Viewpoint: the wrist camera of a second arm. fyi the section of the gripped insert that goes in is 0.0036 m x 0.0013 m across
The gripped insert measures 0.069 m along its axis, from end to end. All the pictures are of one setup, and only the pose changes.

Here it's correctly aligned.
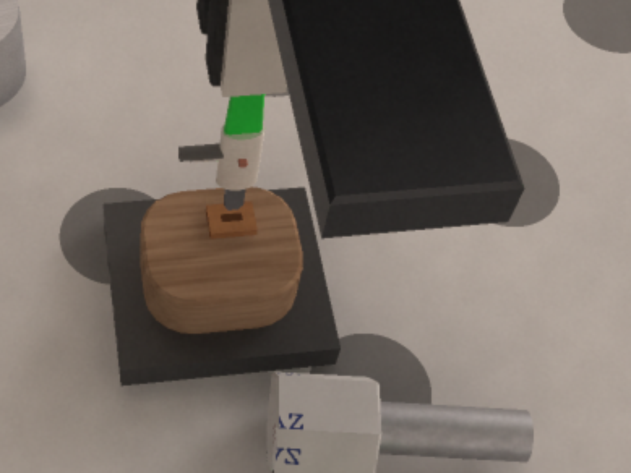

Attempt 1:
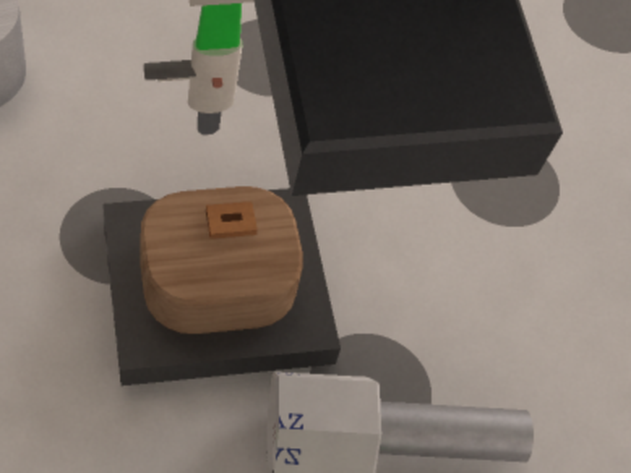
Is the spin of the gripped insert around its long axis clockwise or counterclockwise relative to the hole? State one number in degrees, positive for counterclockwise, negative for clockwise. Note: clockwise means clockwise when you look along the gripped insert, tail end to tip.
0
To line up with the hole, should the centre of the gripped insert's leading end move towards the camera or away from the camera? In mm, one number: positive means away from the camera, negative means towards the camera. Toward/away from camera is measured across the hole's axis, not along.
4
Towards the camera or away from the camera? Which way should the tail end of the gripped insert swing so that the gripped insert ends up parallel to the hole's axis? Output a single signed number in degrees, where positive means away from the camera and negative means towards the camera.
4
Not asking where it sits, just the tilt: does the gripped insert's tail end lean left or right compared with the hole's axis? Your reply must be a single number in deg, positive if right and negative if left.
1
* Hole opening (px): (231, 217)
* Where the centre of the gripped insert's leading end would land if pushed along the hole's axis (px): (198, 229)
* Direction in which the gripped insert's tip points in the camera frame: [-0.05, 0.48, 0.87]

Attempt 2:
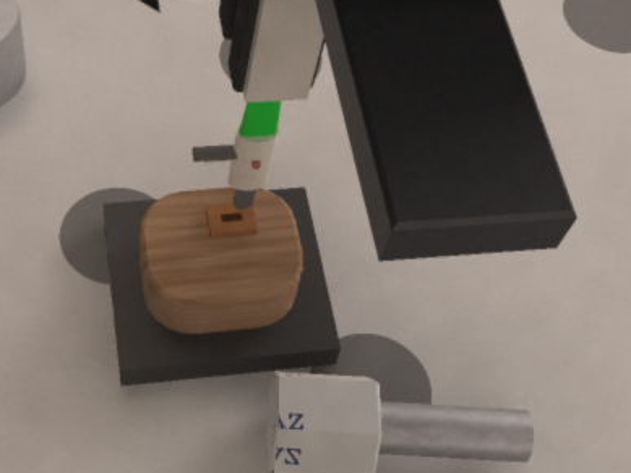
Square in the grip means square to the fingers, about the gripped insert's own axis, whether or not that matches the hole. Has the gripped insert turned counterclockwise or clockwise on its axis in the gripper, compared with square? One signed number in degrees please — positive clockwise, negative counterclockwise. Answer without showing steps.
0
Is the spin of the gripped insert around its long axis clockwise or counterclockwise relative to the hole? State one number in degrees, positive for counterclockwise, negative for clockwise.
0
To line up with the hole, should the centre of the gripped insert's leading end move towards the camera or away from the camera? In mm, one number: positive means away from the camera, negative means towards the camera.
-2
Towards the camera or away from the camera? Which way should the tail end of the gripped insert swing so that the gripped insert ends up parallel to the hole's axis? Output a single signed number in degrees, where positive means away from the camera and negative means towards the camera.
1
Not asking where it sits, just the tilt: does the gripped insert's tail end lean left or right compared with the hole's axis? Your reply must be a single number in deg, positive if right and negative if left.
2
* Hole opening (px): (231, 217)
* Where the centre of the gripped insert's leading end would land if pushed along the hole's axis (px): (241, 209)
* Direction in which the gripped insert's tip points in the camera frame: [-0.08, 0.53, 0.84]

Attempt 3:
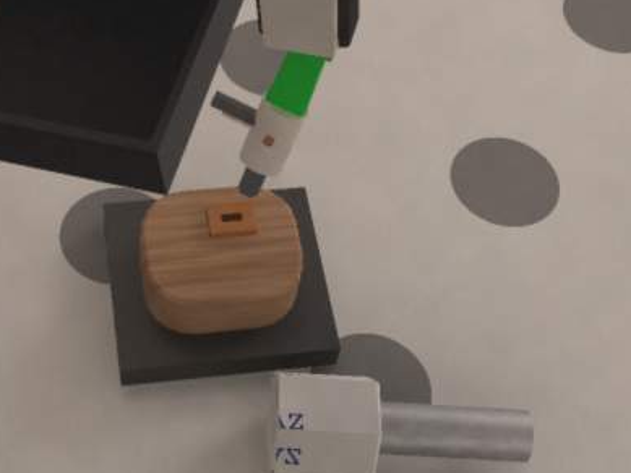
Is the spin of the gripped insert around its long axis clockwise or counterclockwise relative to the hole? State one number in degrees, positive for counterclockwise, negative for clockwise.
-31
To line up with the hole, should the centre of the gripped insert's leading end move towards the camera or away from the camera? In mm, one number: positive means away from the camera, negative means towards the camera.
9
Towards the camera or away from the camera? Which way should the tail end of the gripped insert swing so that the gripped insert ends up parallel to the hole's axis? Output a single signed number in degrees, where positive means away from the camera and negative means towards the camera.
-2
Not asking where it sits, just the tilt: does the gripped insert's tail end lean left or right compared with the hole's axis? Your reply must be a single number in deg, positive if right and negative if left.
9
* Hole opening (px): (231, 217)
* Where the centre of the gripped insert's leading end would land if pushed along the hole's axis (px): (236, 261)
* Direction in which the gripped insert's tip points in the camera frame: [-0.21, 0.54, 0.81]

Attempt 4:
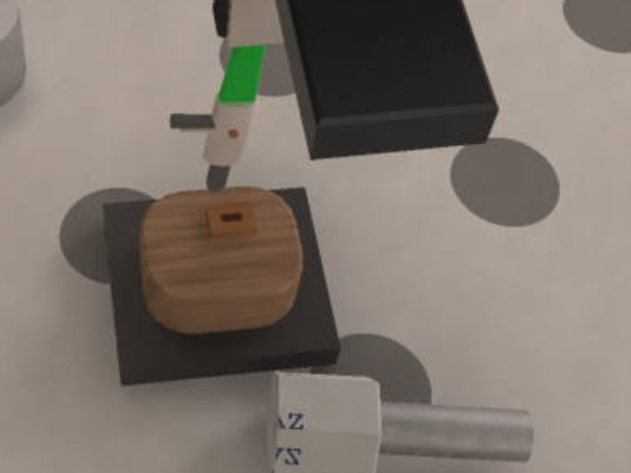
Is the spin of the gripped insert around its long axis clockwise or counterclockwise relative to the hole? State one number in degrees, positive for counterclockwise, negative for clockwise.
0
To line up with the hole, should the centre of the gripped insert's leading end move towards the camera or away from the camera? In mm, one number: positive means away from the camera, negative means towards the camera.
-4
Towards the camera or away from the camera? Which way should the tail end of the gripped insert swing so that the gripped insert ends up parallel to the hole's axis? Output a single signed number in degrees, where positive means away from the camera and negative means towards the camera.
-7
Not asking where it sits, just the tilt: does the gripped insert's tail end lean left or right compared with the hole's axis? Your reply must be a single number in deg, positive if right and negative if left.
5
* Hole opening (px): (231, 217)
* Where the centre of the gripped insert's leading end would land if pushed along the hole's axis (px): (213, 199)
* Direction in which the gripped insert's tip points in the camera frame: [-0.15, 0.64, 0.76]

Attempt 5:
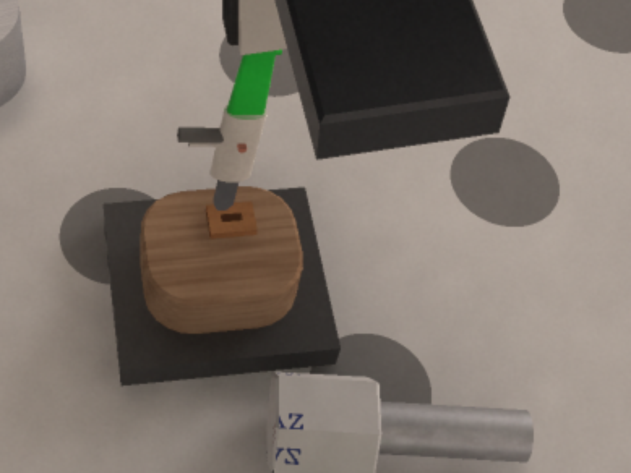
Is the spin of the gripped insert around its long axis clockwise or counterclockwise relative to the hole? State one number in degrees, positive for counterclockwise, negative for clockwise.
0
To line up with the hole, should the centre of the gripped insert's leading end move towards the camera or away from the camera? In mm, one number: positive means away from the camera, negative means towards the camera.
2
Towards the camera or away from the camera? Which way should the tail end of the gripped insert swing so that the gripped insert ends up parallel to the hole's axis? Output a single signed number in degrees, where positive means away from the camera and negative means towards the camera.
-11
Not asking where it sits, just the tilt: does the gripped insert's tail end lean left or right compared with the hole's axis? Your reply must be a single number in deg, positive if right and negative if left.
5
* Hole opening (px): (231, 217)
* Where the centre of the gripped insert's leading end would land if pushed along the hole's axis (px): (219, 224)
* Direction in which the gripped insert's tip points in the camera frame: [-0.15, 0.68, 0.72]

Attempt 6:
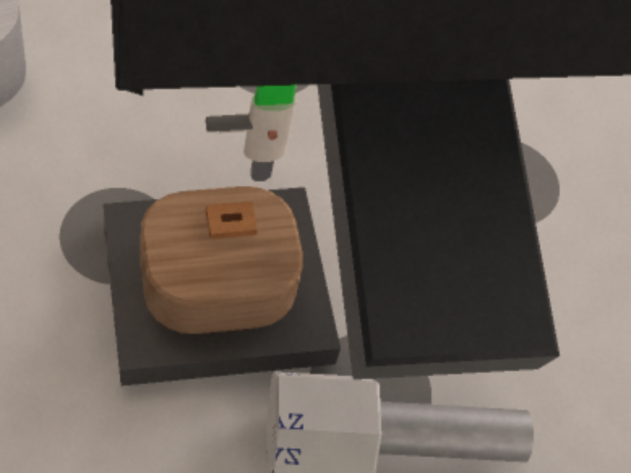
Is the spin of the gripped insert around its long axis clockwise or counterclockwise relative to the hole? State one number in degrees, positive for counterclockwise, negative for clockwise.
-1
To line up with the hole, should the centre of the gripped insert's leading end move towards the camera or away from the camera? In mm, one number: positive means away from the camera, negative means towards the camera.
-1
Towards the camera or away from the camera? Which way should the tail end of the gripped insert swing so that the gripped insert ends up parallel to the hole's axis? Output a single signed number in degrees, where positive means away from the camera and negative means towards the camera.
3
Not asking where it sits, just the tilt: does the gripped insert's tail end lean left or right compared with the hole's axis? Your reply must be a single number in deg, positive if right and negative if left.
1
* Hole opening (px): (231, 217)
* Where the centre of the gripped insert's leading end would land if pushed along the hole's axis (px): (253, 216)
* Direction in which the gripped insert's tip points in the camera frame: [-0.05, 0.51, 0.86]

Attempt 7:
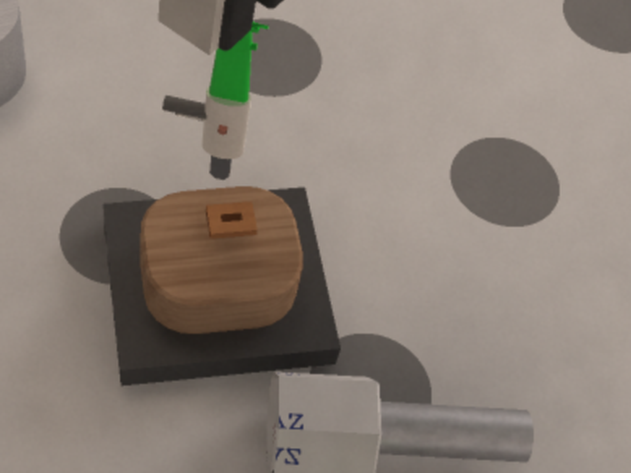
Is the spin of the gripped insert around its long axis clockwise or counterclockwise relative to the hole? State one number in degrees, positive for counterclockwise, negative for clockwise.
-21
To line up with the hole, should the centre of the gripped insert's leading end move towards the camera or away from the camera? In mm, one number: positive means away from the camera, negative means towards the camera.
-1
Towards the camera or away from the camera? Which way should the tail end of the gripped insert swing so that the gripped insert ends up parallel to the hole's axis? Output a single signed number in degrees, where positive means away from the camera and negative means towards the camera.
1
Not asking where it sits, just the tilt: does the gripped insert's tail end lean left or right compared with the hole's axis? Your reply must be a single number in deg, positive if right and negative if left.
0
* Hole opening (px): (231, 217)
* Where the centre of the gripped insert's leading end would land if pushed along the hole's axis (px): (215, 212)
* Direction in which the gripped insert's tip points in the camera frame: [-0.05, 0.53, 0.85]
